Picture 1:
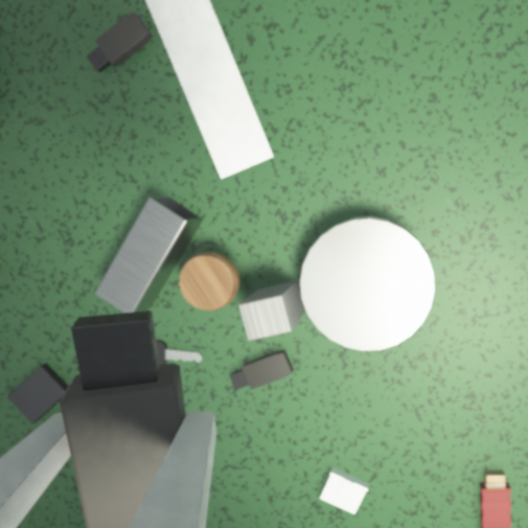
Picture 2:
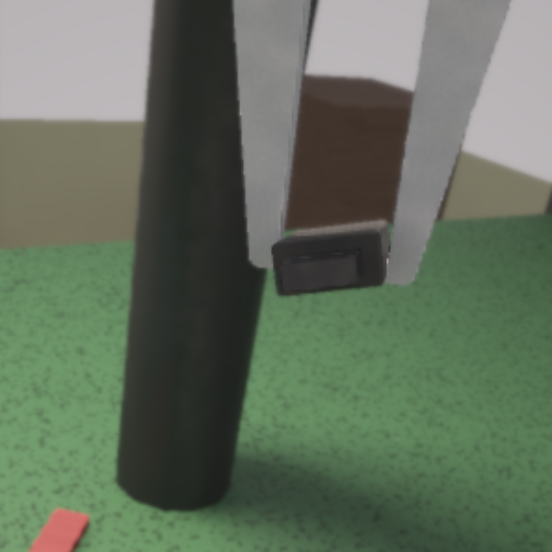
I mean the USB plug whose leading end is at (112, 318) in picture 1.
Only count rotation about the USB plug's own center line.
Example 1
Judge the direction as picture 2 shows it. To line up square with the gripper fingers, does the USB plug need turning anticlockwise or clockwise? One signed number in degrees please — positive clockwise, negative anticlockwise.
+13
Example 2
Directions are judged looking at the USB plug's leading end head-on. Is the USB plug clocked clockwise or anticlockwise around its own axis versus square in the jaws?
Anticlockwise
